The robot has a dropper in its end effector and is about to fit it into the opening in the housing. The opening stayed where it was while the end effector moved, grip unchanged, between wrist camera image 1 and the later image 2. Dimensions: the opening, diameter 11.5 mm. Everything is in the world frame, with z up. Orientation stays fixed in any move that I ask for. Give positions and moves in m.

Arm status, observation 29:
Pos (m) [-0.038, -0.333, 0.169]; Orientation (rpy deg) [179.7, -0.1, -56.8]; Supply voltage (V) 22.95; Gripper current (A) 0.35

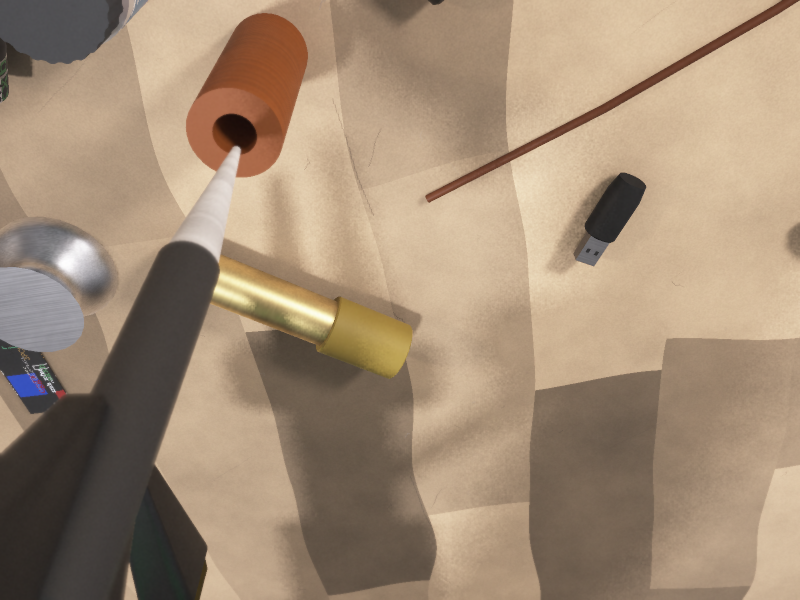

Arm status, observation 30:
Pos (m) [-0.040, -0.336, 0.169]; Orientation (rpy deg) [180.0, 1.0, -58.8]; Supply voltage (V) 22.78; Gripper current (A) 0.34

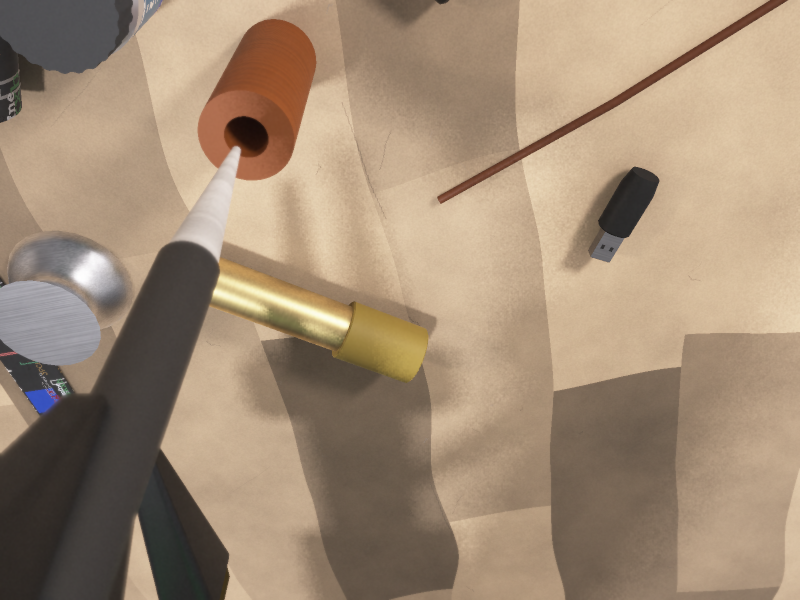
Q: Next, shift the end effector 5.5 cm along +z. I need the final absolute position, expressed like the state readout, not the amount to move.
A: [-0.040, -0.336, 0.224]
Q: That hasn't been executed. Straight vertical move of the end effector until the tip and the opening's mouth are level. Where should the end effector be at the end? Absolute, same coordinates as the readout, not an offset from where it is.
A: [-0.040, -0.336, 0.161]
